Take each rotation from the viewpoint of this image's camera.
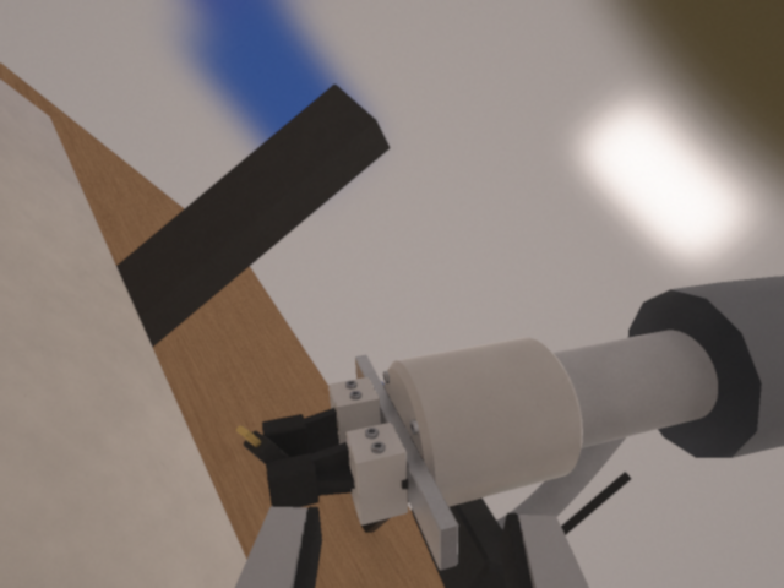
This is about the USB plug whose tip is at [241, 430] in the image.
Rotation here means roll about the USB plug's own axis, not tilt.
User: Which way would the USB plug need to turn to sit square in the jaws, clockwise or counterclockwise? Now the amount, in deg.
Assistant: Clockwise, 26°
